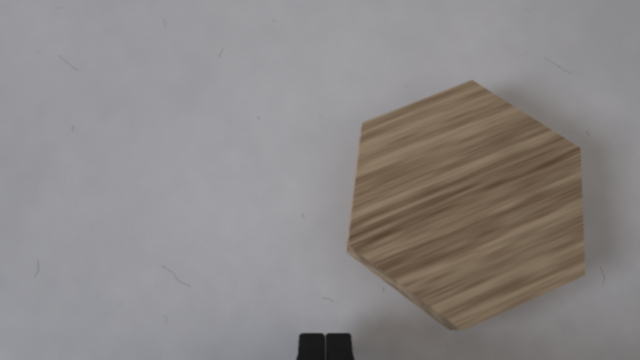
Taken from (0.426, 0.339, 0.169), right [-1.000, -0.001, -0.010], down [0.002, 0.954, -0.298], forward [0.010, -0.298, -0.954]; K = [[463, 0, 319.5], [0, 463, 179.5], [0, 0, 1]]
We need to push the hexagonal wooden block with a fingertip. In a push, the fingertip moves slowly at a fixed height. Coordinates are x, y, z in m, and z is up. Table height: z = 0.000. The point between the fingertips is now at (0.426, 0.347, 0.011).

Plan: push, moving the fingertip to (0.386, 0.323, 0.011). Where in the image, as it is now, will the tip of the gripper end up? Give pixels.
(444, 273)

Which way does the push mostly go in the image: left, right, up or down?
right

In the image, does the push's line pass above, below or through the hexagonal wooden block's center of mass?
Below it

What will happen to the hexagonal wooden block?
It slides, and turns counterclockwise by about 15° (seen from above).

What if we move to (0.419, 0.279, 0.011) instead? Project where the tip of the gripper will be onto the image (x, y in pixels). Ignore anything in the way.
(345, 151)

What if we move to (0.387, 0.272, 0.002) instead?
(425, 142)

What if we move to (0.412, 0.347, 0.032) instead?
(375, 355)
